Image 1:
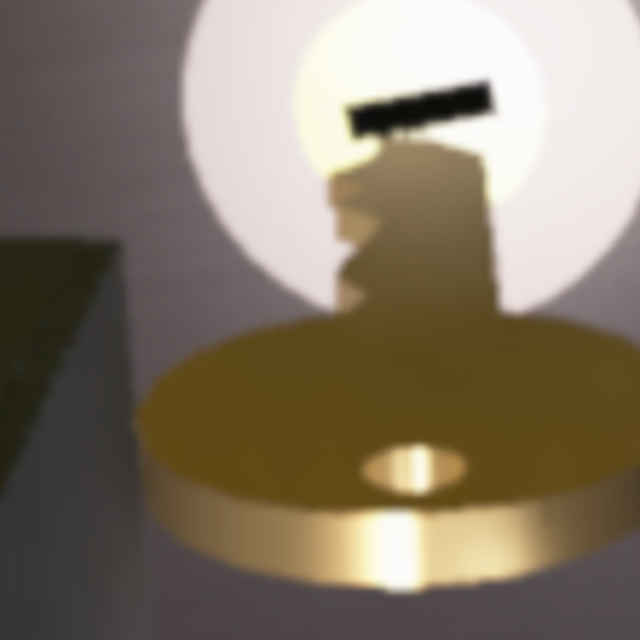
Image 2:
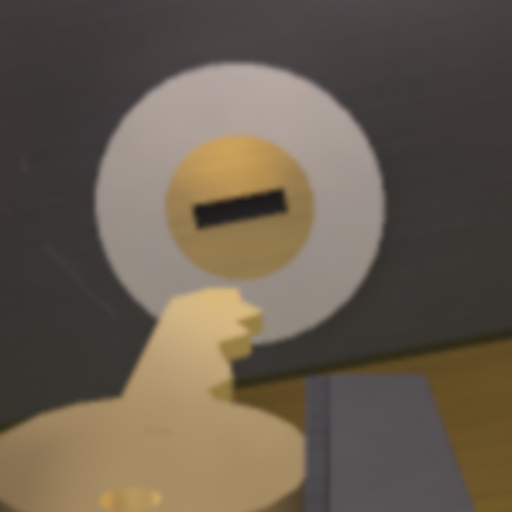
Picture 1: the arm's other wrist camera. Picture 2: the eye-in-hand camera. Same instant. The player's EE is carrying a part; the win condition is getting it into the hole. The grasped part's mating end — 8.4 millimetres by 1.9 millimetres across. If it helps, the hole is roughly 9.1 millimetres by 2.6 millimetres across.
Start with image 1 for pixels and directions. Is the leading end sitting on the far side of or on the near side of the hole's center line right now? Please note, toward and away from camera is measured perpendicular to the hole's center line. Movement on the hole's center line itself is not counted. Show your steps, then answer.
Image 1: leading end at (406, 154), hole at (420, 109)
Image 2: leading end at (224, 299), hole at (240, 208)
Let g be the gap along the axis, d the offset away from image 1's camera, and s the offset to the right in image 1
s ≈ -0.2 mm
In image 1 it looks 2.4 mm out along the axis: 0.32 g + 0.95 d = 2.4
In image 2 it looks 8.0 mm out along the axis: 0.27 g - 0.96 d - 0.12 s = 8.0
Solving: g = 17.5 mm, d = -3.4 mm
=> Near side
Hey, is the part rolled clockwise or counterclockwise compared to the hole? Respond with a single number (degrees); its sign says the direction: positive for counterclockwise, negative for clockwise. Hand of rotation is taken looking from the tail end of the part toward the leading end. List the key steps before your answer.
Across its leading end, its midline runs from (382, 154) to (430, 153)
Matched to the hole, that would run from (383, 159) to (429, 148)
So it's rolled about 11° clockwise
=> -11
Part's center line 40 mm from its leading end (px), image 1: (414, 453)
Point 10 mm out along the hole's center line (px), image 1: (406, 166)
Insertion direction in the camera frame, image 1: [0.00, -0.40, 0.92]
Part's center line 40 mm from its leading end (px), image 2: (143, 488)
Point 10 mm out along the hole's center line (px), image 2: (235, 238)
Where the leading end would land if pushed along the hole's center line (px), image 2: (232, 242)
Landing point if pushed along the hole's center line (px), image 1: (432, 54)
